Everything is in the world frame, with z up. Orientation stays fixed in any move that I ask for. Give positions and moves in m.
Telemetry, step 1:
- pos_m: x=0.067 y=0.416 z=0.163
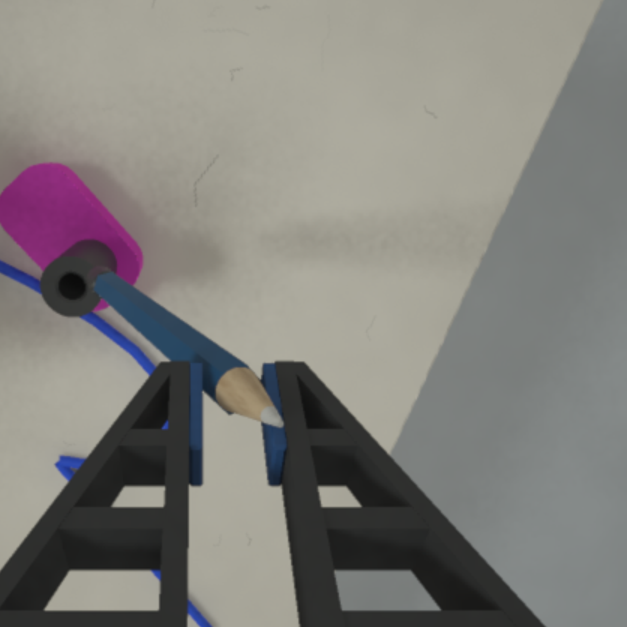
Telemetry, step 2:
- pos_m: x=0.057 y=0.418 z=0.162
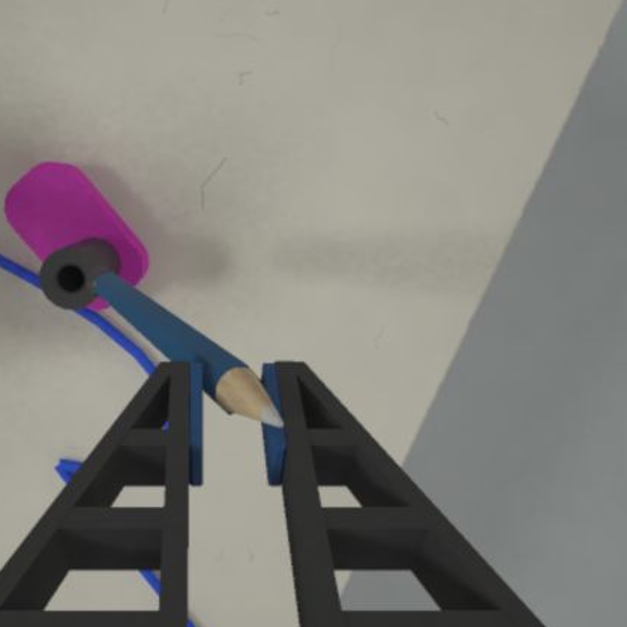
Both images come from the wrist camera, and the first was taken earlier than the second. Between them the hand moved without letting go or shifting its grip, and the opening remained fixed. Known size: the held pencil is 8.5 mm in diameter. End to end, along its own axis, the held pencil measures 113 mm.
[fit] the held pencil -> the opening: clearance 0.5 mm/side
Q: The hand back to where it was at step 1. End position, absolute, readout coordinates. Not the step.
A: x=0.067 y=0.416 z=0.163
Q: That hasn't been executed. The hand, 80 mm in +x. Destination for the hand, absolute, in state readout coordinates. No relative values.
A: x=0.137 y=0.418 z=0.162
